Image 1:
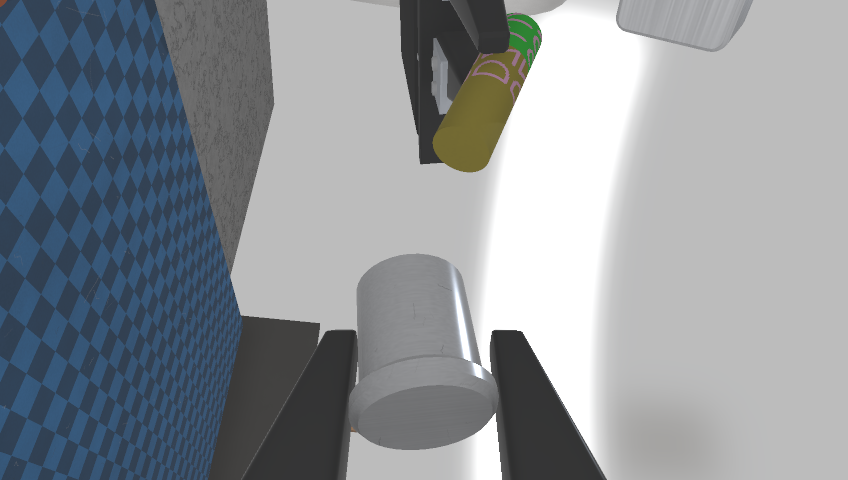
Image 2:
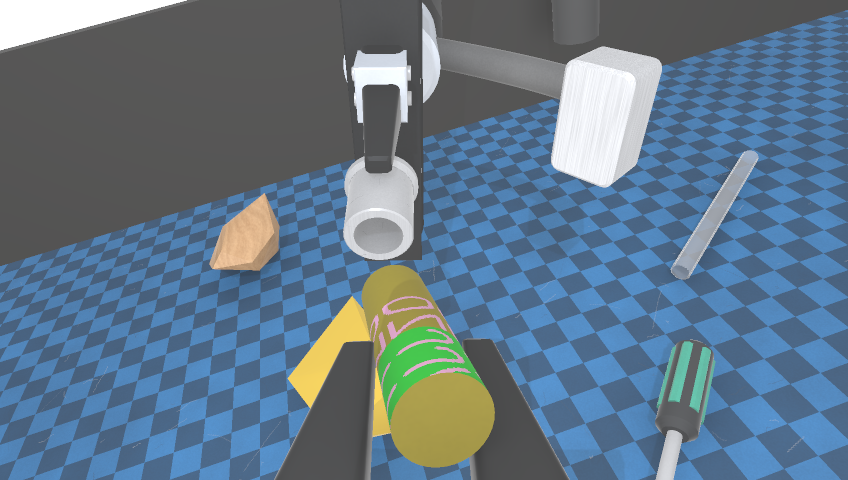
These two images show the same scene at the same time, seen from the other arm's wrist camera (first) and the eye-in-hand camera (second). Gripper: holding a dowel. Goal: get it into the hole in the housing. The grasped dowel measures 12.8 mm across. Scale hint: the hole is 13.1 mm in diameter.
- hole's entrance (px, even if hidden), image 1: (410, 289)
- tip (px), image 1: (460, 150)
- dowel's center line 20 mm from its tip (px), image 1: (489, 92)
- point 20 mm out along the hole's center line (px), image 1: (401, 212)
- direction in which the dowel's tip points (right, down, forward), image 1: [-0.37, 0.77, -0.52]
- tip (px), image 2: (393, 295)
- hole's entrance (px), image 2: (378, 236)
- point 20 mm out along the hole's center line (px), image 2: (375, 294)
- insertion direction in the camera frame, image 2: [-0.02, -0.68, 0.73]
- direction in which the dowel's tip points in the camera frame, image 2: [-0.19, -0.25, 0.95]
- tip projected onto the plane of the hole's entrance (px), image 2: (396, 194)
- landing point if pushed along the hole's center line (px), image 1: (491, 262)
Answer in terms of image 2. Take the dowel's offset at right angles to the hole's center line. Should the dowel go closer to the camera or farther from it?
Farther
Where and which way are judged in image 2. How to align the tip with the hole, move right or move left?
left
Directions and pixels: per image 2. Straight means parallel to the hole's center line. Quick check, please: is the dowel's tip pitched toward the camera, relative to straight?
No
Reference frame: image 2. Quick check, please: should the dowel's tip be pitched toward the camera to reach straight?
Yes
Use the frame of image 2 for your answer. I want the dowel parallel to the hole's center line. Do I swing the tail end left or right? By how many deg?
8° left
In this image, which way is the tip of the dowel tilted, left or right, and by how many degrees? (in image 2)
Left, 8 degrees
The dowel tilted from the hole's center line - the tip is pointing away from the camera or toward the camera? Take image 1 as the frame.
away
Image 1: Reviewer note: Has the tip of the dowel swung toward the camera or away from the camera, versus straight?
The tip has swung 6° away from the camera.
